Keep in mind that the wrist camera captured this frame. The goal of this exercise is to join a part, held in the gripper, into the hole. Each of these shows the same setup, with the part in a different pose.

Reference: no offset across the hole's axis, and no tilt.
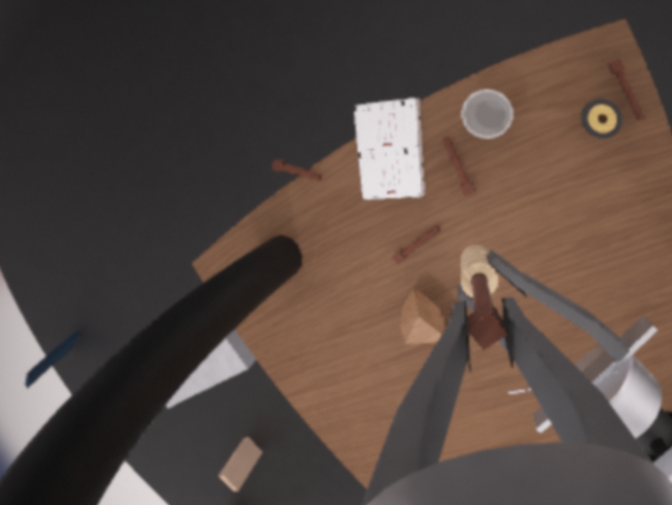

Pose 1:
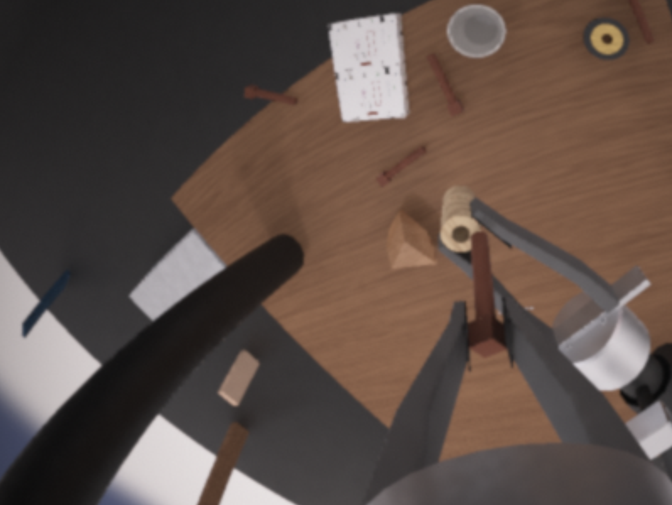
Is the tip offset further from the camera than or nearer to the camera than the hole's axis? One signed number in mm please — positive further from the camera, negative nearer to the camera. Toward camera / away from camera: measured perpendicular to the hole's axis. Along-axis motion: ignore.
1.0
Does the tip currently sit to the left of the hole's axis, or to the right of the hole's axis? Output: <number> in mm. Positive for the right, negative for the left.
10.4
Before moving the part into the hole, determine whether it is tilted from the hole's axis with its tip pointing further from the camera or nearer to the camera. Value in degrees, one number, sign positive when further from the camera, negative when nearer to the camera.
-18

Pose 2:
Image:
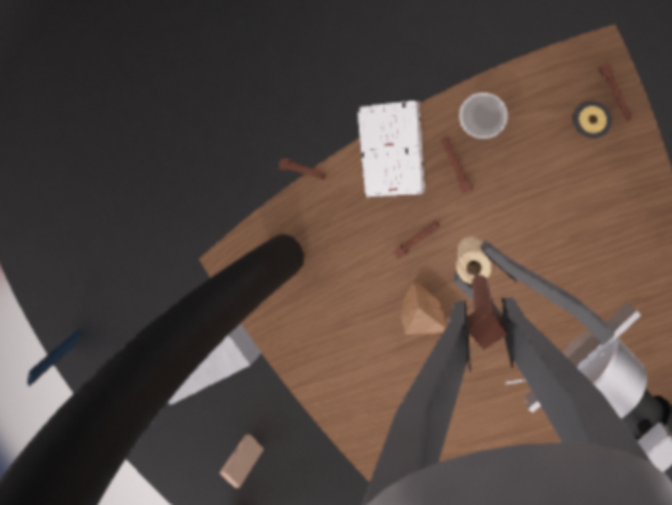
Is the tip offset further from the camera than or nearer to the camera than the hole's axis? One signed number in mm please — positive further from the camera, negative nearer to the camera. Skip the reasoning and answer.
1.7
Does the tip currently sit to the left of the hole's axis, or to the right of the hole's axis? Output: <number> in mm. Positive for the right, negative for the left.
2.4
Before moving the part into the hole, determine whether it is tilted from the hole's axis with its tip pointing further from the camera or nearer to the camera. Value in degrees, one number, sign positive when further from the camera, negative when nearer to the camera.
0

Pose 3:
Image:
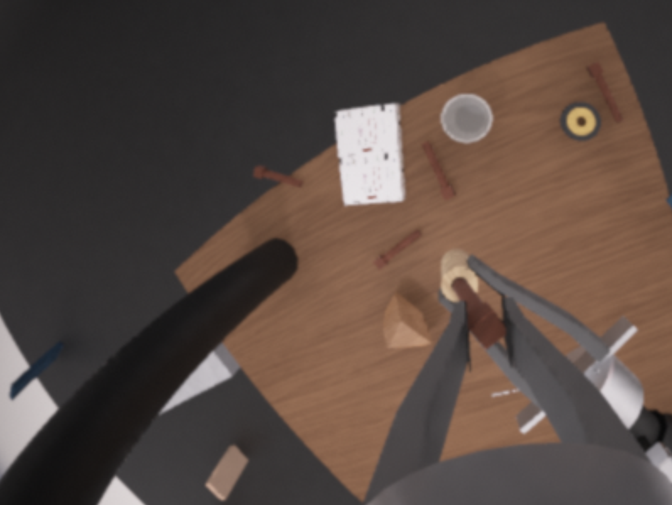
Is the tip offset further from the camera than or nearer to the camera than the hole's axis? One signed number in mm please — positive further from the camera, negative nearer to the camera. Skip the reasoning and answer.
-1.4
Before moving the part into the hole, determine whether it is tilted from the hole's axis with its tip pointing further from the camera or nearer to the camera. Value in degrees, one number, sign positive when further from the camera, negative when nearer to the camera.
0

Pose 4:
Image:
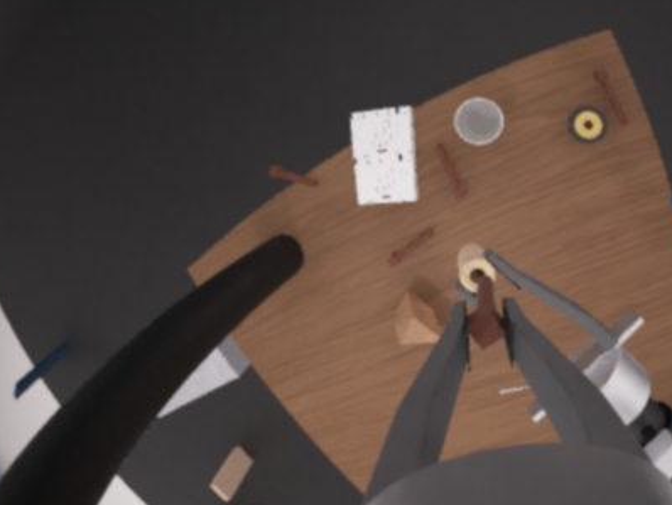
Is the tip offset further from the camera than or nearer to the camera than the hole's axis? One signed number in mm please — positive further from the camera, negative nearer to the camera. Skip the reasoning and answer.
-0.4
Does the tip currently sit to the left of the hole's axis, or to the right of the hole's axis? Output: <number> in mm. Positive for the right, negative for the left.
3.4

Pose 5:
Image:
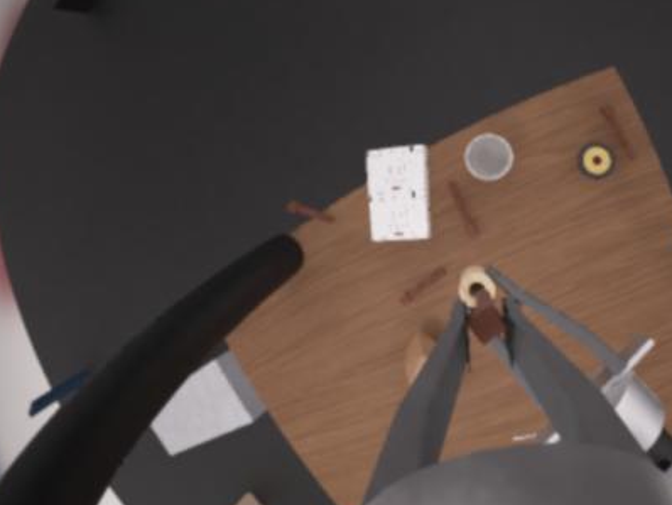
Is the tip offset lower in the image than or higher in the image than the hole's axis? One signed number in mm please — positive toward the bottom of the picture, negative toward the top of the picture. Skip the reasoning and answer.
2.5
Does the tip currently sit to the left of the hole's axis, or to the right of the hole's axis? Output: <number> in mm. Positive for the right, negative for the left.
3.8
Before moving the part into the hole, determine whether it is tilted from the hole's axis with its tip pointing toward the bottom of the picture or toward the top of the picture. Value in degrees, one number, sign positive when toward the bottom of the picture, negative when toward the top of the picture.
-1

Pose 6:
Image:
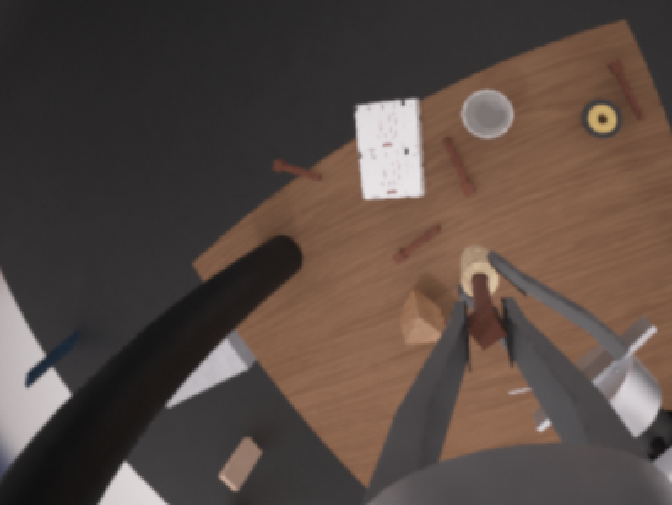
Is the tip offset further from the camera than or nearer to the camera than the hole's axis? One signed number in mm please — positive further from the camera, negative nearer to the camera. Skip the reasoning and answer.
-0.1
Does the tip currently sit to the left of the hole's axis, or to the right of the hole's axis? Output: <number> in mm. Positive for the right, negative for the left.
-0.3
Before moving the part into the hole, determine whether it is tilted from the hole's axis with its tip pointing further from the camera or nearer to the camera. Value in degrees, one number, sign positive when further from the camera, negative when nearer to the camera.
0

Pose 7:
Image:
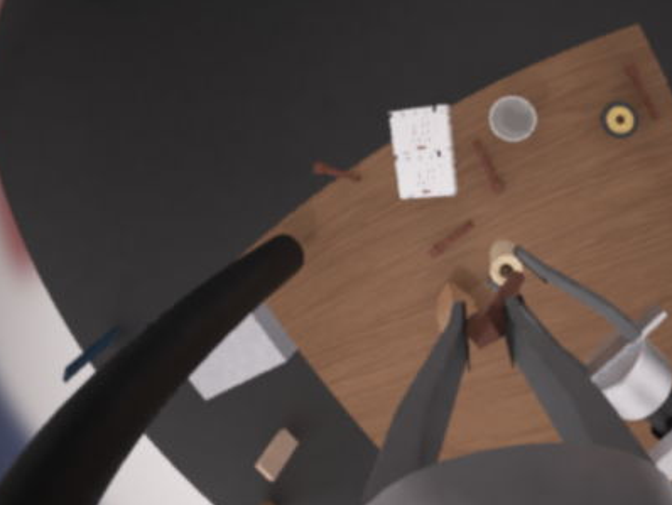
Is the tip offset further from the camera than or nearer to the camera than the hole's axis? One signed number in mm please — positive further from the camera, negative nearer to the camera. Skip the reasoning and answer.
-7.0
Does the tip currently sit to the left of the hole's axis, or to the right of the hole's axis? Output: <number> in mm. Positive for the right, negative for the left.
6.6
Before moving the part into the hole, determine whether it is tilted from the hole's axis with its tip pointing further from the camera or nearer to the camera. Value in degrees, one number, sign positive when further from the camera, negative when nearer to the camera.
0
